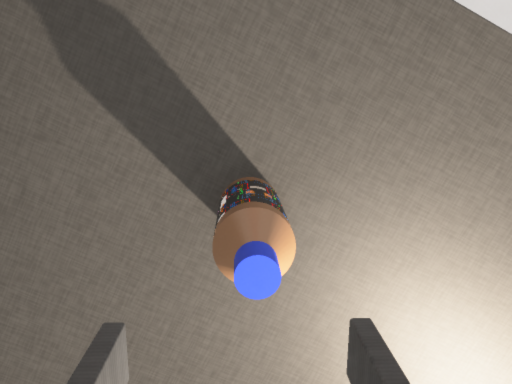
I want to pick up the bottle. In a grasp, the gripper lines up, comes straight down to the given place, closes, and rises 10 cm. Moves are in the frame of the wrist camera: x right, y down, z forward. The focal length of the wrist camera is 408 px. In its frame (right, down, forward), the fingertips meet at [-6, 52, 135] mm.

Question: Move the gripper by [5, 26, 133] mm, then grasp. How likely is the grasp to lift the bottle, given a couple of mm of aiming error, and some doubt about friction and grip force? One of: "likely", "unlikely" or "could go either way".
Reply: unlikely

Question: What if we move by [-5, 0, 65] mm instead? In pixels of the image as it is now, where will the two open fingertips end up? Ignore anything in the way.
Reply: [160, 299] and [308, 296]

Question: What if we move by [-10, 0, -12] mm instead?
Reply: [82, 366] and [323, 361]

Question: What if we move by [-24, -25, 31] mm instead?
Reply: [93, 260] and [272, 258]

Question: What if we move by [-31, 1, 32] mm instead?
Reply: [74, 324] and [254, 321]

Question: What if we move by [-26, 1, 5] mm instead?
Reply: [57, 347] and [270, 343]

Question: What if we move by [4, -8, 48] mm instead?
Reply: [171, 290] and [333, 288]
